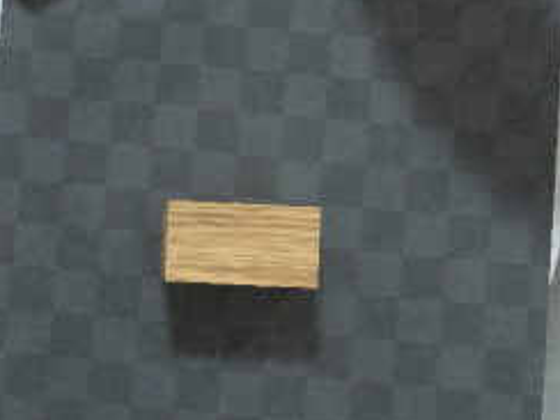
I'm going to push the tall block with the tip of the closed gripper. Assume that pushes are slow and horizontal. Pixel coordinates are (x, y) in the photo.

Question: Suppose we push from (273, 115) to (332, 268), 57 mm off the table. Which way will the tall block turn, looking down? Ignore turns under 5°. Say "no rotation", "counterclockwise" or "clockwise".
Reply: clockwise
